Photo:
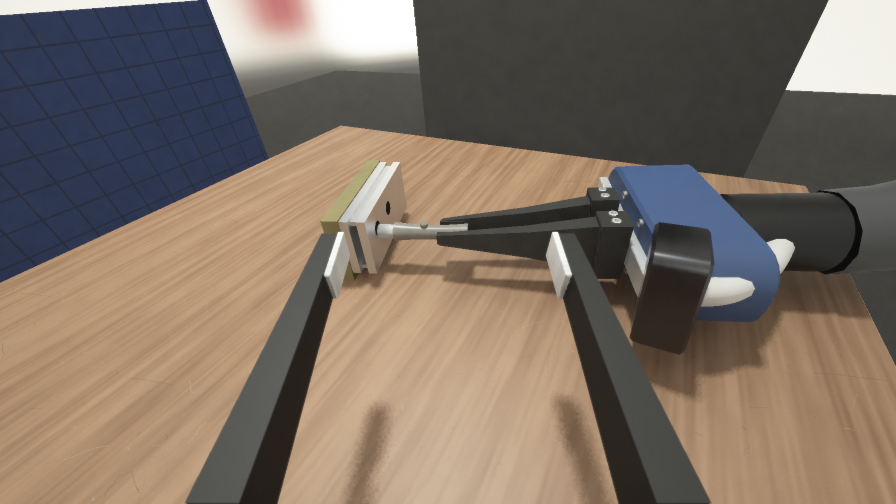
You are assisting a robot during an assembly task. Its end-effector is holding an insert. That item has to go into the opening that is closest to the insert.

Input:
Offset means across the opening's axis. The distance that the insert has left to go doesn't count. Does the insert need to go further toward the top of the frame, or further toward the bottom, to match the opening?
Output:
Further toward the top
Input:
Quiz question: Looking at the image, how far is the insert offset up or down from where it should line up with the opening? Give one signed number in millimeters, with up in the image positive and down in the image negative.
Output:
-2.0 mm
